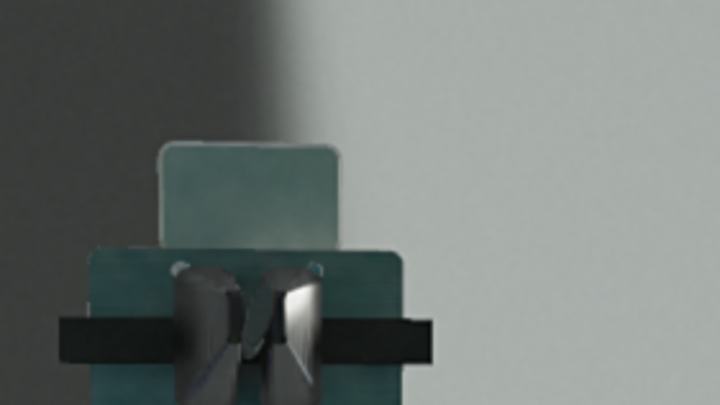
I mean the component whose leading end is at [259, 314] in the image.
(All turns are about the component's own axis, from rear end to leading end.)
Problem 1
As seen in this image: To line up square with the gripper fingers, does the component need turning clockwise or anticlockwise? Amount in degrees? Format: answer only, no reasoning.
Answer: Anticlockwise, 16°
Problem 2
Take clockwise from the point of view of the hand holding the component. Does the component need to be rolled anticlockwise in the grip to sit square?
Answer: No
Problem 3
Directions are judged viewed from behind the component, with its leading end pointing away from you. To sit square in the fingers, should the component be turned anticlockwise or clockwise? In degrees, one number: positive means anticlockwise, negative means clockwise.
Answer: -16
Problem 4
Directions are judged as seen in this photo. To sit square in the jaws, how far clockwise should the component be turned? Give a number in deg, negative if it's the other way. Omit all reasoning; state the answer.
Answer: -16
